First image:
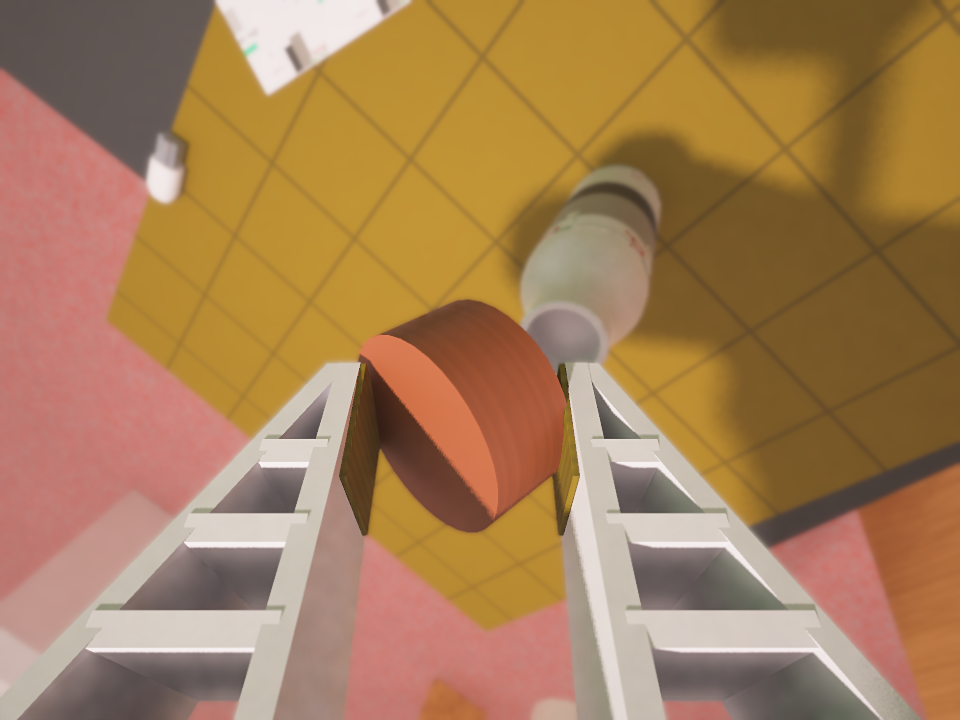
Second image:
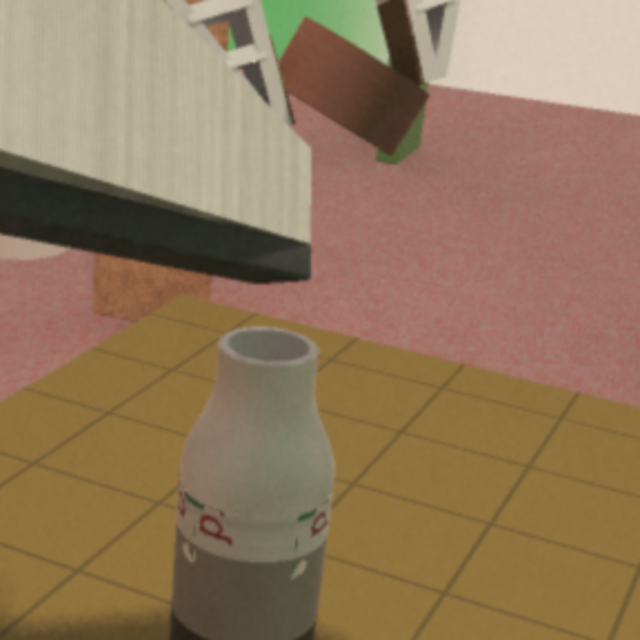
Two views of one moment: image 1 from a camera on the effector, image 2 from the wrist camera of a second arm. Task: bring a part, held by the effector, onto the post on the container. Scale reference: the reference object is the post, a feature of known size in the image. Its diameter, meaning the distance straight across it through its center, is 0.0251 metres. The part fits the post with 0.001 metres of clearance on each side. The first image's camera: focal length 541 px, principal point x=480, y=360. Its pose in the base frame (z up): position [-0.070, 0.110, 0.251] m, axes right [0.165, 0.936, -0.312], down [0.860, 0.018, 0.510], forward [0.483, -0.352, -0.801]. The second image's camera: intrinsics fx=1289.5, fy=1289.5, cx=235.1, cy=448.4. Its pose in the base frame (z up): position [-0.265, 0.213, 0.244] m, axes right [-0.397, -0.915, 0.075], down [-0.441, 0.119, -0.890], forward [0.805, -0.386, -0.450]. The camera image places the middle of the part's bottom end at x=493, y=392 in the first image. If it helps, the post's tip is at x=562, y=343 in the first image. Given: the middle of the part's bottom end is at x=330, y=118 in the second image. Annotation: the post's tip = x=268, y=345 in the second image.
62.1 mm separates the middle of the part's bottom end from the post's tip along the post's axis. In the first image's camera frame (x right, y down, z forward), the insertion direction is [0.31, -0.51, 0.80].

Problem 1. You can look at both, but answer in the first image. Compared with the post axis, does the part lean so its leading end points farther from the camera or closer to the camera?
closer
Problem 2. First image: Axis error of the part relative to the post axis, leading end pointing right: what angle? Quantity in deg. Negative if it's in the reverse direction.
26
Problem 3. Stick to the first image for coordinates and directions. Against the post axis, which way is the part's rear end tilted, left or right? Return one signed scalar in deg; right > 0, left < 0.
-26
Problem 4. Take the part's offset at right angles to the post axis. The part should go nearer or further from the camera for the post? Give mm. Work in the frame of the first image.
Further, 25 mm.
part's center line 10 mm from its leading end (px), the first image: x=444, y=422
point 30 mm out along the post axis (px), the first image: x=536, y=407
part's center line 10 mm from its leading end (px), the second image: x=356, y=75
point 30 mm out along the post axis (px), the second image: x=279, y=228
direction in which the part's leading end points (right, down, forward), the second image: [-0.51, 0.82, 0.26]
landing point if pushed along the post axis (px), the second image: x=301, y=388
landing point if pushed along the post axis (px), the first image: x=566, y=251
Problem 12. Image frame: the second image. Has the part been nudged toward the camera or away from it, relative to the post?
Toward it
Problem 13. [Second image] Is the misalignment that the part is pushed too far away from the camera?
No
